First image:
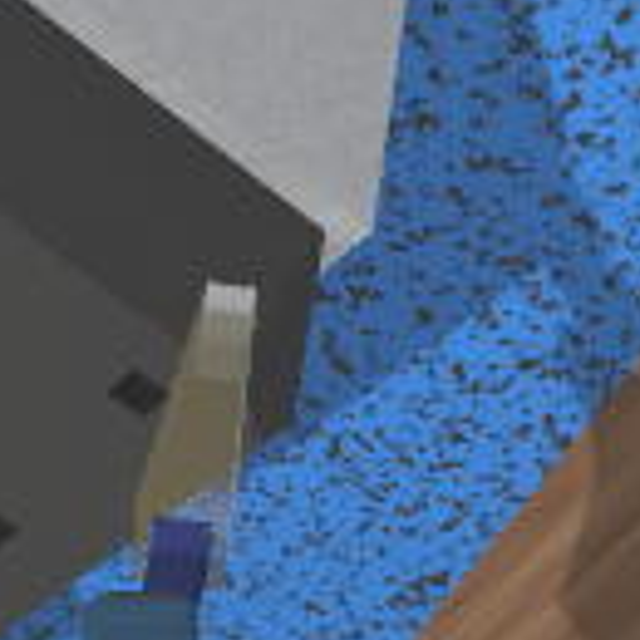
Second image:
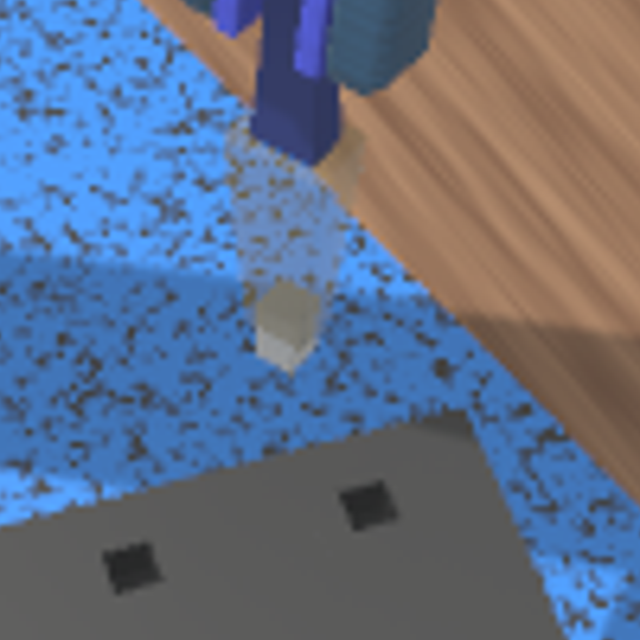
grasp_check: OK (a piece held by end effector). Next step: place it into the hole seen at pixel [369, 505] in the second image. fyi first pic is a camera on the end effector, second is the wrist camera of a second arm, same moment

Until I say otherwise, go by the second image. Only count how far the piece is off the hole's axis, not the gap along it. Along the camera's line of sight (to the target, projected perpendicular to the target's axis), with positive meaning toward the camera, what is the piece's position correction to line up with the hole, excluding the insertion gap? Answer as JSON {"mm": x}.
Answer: {"mm": 15.7}

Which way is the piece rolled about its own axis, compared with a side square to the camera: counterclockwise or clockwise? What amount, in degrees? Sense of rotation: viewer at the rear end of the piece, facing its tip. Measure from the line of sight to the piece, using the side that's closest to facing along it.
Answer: Can't tell exactly from this view: probably between 50 deg clockwise and 10 deg clockwise. I'd look again from closer, or from another side.
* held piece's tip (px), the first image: (231, 303)
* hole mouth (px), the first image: (139, 394)
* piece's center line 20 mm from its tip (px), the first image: (198, 463)
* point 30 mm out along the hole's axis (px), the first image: (83, 630)
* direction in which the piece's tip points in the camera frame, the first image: [0.16, -0.80, 0.58]
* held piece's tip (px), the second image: (285, 351)
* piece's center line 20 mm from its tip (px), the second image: (292, 211)
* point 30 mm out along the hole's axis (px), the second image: (392, 302)
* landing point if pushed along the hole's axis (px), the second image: (285, 369)
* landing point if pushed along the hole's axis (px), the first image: (235, 281)
